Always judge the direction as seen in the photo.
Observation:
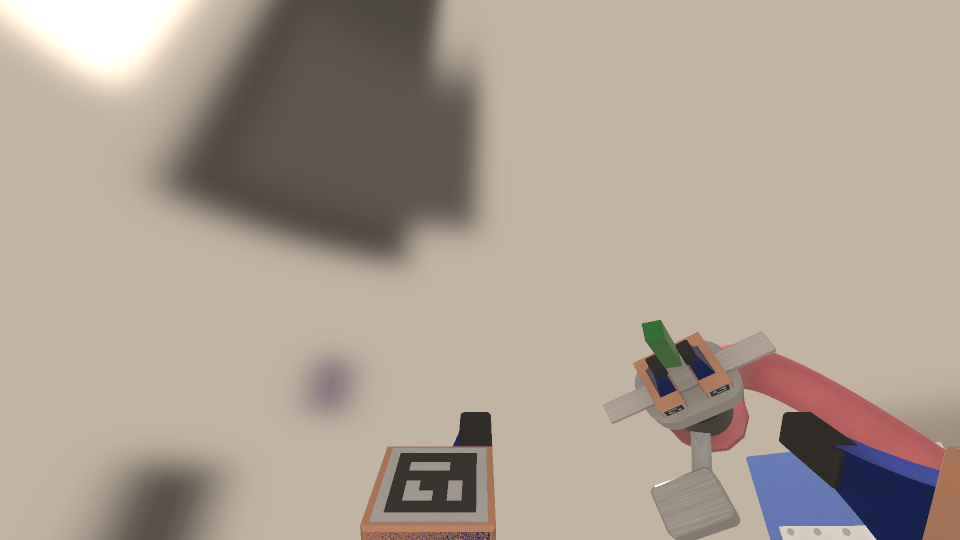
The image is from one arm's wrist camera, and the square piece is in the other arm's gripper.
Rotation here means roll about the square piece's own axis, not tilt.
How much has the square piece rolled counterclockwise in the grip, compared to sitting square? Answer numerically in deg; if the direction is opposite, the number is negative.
-17
